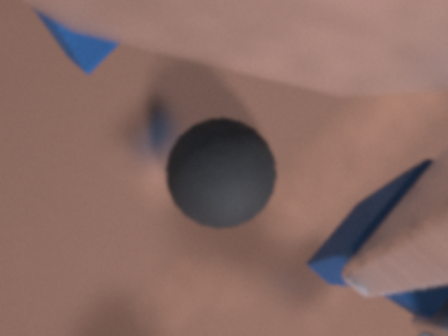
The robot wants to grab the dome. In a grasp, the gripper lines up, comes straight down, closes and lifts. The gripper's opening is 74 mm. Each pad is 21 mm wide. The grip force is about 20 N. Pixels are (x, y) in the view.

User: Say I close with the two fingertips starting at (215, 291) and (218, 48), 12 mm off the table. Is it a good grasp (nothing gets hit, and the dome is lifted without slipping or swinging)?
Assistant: No
